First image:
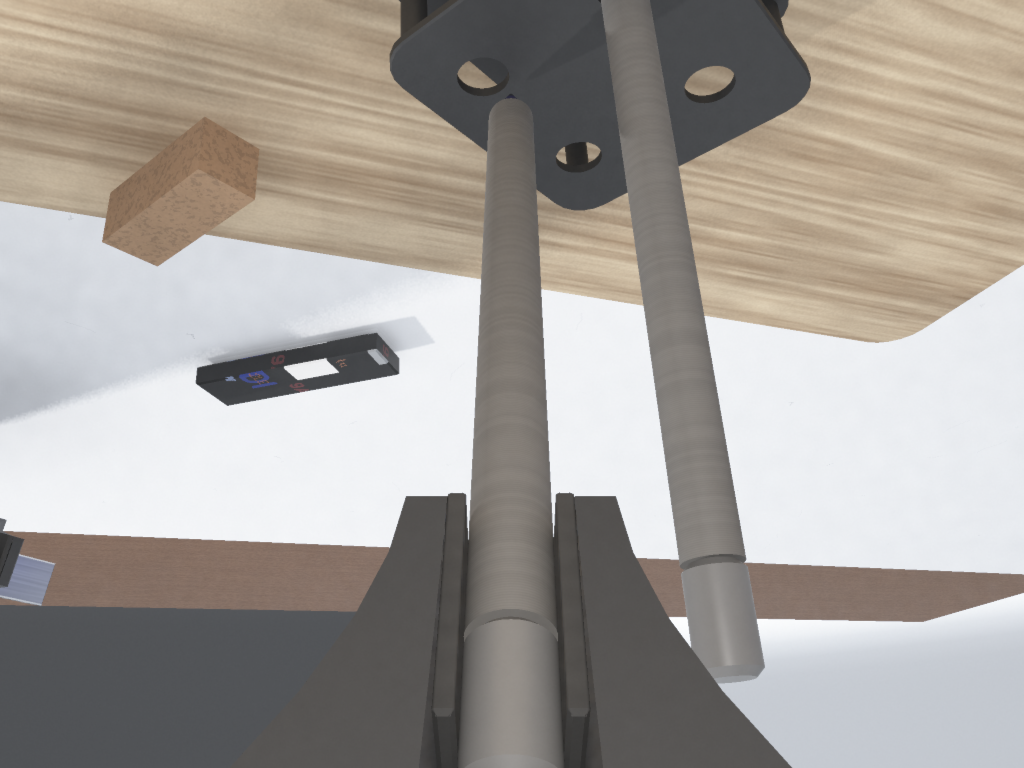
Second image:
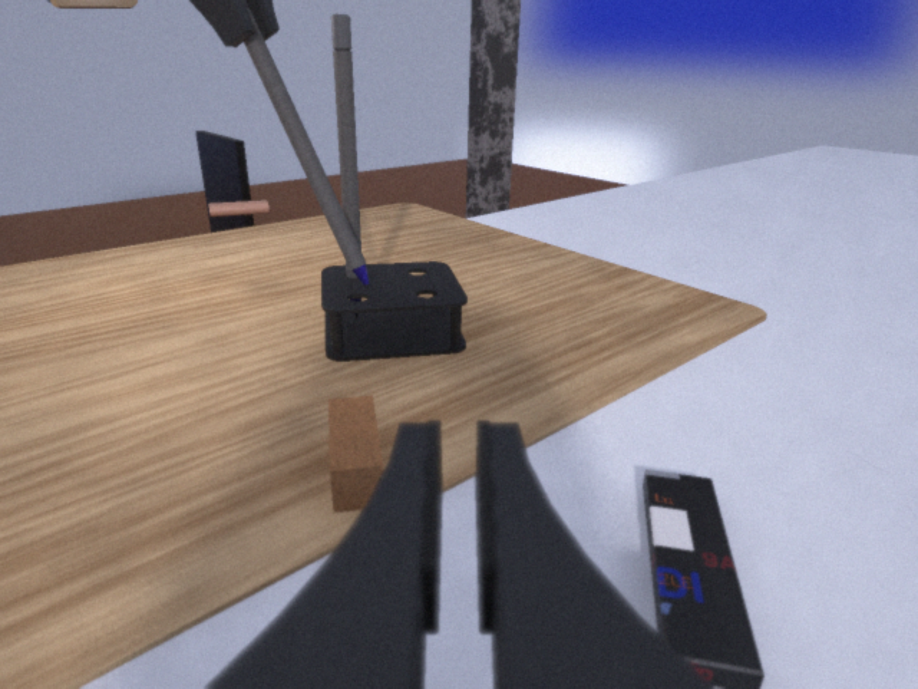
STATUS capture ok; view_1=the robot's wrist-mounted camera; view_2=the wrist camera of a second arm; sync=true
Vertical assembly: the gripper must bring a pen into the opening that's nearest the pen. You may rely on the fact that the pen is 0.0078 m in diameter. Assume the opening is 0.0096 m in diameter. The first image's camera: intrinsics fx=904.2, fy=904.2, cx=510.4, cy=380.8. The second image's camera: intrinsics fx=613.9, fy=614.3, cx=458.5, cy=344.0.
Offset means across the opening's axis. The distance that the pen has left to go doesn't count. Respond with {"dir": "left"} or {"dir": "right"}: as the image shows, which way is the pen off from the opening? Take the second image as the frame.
{"dir": "right"}

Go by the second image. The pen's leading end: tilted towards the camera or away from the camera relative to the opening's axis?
Towards

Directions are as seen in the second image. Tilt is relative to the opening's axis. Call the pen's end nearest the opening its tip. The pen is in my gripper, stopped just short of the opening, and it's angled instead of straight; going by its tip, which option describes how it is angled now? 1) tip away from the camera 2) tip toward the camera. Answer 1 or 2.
2

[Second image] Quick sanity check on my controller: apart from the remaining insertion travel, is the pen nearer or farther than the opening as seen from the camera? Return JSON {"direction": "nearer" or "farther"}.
{"direction": "farther"}

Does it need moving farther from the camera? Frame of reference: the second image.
No.

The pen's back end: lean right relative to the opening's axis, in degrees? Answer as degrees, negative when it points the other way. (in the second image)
-22

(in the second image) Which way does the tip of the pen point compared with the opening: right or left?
Right
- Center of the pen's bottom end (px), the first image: [510, 95]
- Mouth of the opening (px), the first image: [483, 77]
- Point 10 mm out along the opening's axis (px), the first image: [485, 119]
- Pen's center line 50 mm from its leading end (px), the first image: [510, 227]
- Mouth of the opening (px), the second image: [357, 297]
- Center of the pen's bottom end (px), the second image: [369, 290]
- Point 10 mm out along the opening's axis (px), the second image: [356, 275]
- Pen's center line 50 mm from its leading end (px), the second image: [318, 181]
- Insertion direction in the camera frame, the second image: [-0.02, 0.90, 0.43]
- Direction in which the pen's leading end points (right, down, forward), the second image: [0.39, 0.89, 0.25]
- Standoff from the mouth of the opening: 2.2 mm
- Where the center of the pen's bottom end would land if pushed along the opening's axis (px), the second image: [369, 294]
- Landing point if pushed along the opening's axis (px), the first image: [510, 86]

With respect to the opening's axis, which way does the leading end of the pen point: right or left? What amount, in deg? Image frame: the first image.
Right, 2°
